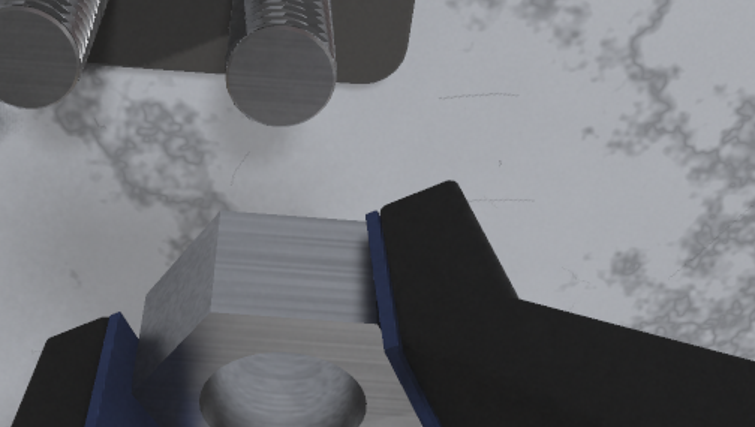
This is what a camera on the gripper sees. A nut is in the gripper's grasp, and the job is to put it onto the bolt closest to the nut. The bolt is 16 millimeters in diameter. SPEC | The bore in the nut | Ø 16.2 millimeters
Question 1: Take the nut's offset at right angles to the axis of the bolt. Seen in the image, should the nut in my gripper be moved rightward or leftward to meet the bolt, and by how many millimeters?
Leftward, 1 mm

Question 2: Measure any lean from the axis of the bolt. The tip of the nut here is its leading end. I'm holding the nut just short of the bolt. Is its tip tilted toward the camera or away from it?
Toward the camera.

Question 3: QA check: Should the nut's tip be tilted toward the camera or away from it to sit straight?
The tip should be tilted 10° away from the camera.

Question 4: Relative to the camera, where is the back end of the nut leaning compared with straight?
Away from the camera

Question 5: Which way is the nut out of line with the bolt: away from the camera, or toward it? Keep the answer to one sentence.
It is out of line away from the camera.

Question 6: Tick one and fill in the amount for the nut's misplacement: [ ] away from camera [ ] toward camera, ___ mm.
Away from camera, 4 mm

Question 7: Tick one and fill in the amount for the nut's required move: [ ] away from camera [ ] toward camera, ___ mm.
Toward camera, 4 mm
